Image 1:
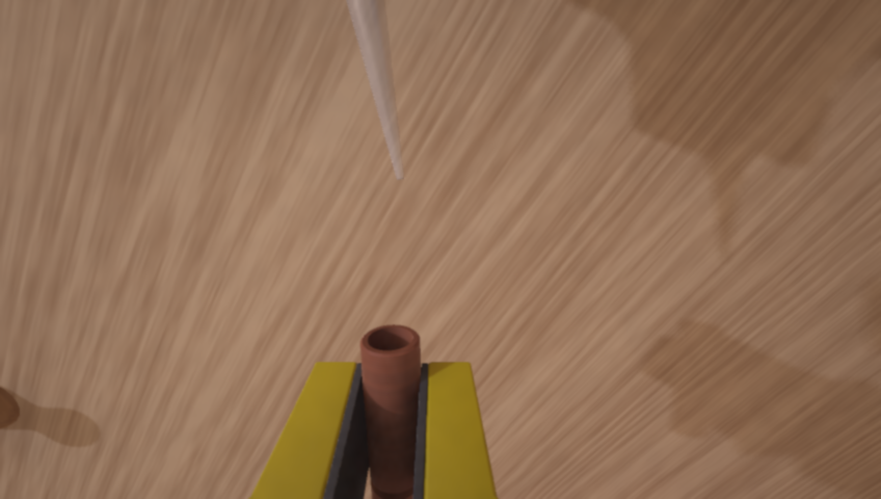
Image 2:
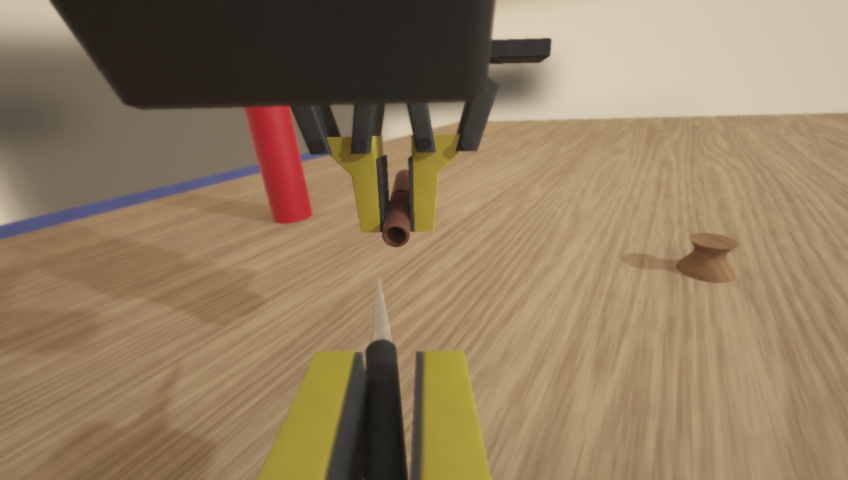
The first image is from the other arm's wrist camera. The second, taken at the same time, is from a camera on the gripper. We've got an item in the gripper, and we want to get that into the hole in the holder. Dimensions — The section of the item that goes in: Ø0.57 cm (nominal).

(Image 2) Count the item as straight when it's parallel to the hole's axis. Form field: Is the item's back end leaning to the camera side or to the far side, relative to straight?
The back end leans 4° to the camera side.

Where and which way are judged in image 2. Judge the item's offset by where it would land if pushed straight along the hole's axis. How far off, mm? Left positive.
3.0 mm

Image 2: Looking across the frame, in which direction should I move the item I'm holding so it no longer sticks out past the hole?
To the right.

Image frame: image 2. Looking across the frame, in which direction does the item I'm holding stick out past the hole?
To the left.

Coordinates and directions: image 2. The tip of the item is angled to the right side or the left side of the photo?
It is angled to the left side.

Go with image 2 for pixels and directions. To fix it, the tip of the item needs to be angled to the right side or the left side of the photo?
It needs to be angled to the right side.

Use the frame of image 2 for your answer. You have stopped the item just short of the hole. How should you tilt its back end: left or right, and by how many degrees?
Left, 8°
